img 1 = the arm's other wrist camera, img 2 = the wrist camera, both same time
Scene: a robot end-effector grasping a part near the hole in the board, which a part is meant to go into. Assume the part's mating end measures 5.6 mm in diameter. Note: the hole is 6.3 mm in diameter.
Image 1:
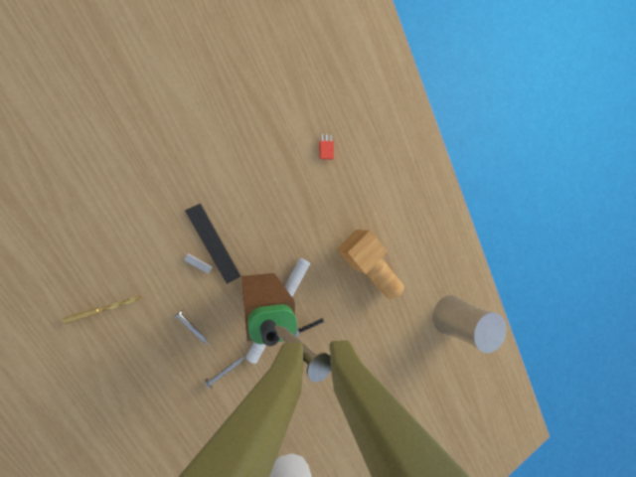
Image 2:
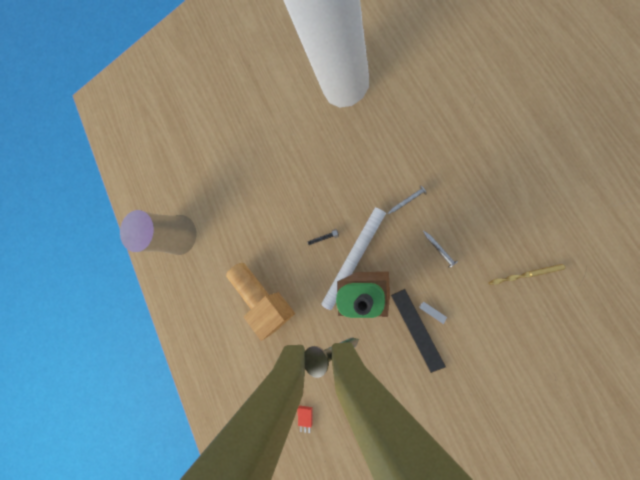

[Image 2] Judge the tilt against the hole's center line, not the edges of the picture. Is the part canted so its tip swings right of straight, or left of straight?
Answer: Right
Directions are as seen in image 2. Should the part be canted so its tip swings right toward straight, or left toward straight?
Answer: Left
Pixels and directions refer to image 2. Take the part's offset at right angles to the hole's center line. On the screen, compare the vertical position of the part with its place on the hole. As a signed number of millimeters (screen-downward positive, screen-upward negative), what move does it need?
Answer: -14.9 mm
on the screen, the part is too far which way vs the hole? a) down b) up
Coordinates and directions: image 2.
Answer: a
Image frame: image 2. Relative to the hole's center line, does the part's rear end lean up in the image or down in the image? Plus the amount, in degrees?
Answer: 3 deg up
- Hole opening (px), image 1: (271, 337)
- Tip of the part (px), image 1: (275, 326)
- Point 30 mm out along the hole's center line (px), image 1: (278, 361)
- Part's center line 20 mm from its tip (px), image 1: (292, 341)
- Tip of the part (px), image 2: (358, 339)
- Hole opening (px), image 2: (362, 306)
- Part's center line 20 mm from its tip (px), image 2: (342, 347)
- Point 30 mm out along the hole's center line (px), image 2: (355, 316)
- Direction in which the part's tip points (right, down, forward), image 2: [0.52, 0.11, 0.85]
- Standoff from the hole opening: 19.6 mm
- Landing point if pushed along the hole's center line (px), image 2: (362, 330)
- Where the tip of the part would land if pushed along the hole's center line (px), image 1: (271, 314)
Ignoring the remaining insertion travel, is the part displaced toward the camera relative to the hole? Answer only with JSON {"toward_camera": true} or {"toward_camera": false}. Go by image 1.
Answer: {"toward_camera": true}
